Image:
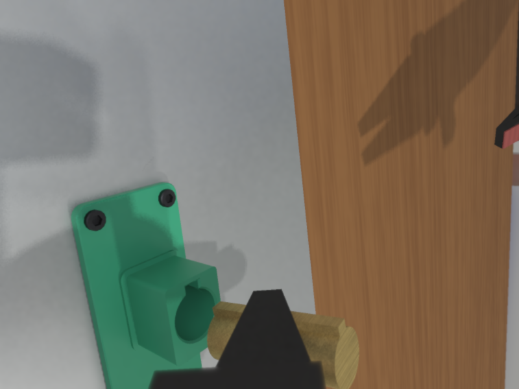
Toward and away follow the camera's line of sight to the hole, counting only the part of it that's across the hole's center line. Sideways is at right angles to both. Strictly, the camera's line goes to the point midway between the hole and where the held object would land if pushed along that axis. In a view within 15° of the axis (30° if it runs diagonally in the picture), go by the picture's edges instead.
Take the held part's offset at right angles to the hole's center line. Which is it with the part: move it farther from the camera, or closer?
Move it closer to the camera, 6.5 mm.
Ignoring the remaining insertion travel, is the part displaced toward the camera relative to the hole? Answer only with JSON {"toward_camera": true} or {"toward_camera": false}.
{"toward_camera": false}
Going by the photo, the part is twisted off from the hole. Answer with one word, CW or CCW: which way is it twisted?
CCW
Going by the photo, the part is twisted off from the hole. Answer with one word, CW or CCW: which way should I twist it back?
CW
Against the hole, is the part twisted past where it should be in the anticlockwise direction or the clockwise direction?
anticlockwise
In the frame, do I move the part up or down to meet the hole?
up
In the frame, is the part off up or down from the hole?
down
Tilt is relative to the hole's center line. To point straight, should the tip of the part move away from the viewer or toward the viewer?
away
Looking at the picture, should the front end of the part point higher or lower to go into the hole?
higher
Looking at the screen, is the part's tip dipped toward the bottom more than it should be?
Yes
